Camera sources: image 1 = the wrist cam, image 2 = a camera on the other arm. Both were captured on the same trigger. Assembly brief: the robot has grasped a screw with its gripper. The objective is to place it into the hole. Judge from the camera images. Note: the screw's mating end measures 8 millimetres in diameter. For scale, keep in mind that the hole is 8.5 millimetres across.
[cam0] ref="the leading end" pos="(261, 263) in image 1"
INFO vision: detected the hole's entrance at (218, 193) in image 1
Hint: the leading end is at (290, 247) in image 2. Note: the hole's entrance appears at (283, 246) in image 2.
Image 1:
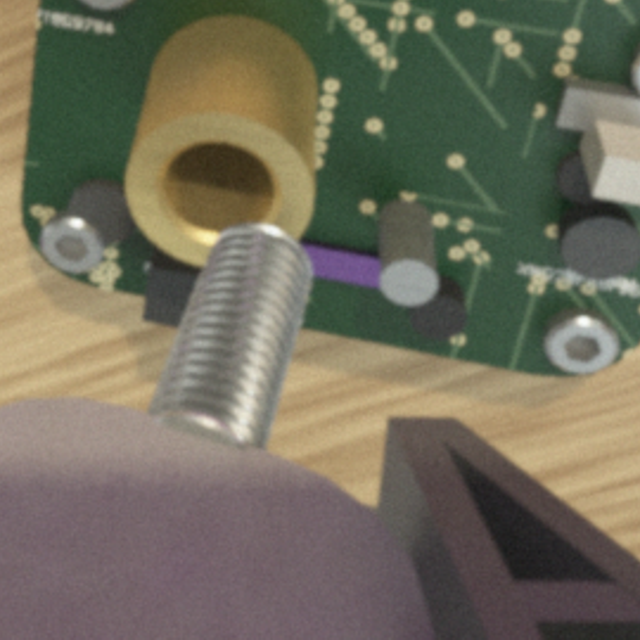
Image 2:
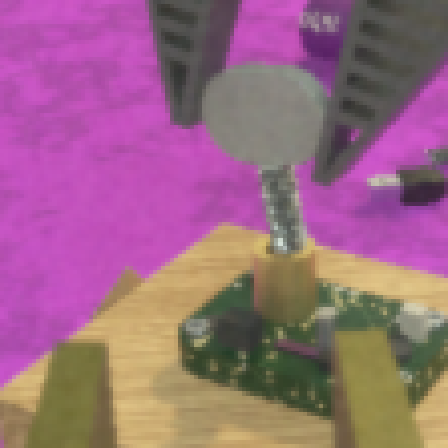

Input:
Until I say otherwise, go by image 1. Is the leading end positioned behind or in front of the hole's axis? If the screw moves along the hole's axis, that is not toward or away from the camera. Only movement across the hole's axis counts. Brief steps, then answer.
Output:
Image 1: leading end at (261, 263), hole at (218, 193)
Image 2: leading end at (290, 247), hole at (283, 246)
Let g be the gap along the axis, d the offset away from image 1's camera, and s the offset to the right in image 1
s ≈ 3.8 mm
In image 1 it looks 4.7 mm out along the axis: 0.57 g + 0.82 d - 0.03 s = 4.7
In image 2 it looks -0.3 mm out along the axis: 0.88 g - 0.41 d - 0.22 s = -0.3
Solving: g = 2.5 mm, d = 4.1 mm
Final answer: behind
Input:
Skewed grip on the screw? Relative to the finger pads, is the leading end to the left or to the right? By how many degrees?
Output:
right, 21°
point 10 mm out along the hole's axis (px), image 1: (206, 275)
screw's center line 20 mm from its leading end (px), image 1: (198, 454)
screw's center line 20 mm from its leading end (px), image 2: (275, 163)
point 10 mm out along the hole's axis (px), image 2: (282, 206)
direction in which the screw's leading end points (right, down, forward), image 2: [0.16, 0.88, 0.45]
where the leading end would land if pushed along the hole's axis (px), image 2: (290, 257)
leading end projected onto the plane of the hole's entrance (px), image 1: (262, 243)
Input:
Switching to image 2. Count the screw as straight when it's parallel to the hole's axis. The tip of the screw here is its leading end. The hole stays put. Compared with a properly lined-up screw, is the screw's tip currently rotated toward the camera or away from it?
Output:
The tip is rotated 3° toward the camera.
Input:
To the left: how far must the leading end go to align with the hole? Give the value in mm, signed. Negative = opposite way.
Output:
1.4
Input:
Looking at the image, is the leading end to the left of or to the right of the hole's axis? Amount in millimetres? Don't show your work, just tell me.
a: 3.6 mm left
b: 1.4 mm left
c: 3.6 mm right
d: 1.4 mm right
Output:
d
